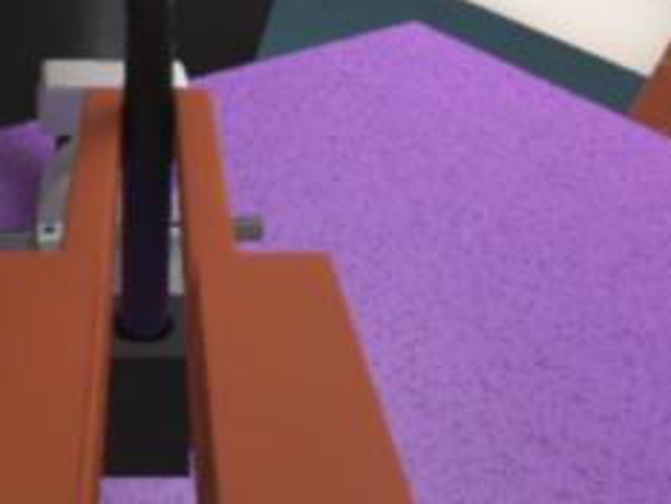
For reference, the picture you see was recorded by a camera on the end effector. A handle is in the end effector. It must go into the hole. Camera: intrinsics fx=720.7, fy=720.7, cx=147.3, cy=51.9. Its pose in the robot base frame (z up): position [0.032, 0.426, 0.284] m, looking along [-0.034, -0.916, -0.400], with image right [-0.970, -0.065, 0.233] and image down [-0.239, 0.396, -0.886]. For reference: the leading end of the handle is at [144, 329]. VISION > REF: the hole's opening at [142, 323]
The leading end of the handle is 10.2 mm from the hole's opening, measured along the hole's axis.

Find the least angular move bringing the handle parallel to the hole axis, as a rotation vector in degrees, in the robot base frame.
[0, 1, 0]

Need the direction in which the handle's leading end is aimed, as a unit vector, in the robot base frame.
[-0.22, 0.00, -0.98]

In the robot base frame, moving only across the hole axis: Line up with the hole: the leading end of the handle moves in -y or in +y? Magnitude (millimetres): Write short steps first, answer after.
Move right ≈ -0.4 mm, along [-0.97, -0.07, 0.23]
Move away from the camera ≈ 12.2 mm, along [0.07, -1.00, -0.02]
y: -0.4 × -0.07 + 12.2 × -1.0 = -12.2 mm
=> -y, 12.2 mm

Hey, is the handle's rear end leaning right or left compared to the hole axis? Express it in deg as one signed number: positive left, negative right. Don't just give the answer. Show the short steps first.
Leading end at [144, 329]
50 mm back along its center line: [147, 144]
If it were straight, that would be at [143, 144]
The difference has a component of 4.0 px right
At about 4.84 px/mm, that's 4.0 / 4.84 = 0.8 mm
Its rear end leans asin(0.8 / 50) = 1° that way, so its leading end points left
=> -1

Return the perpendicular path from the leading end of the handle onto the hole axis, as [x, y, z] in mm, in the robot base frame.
[1.3, -12.2, -0.3]

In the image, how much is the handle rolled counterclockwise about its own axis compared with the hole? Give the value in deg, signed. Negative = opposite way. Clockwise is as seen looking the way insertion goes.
1

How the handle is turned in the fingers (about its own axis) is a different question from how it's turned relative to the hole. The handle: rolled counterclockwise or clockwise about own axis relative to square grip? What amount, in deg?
counterclockwise, 1°

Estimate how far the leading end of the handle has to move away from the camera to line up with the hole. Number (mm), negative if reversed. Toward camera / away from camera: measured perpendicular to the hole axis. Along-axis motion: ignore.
12.2

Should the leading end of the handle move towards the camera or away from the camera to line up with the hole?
away
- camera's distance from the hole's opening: 19.7 cm
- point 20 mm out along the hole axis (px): [142, 260]
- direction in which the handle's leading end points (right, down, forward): [-0.02, 0.92, 0.40]
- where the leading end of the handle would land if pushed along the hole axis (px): [144, 361]
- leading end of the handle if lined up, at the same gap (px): [142, 292]
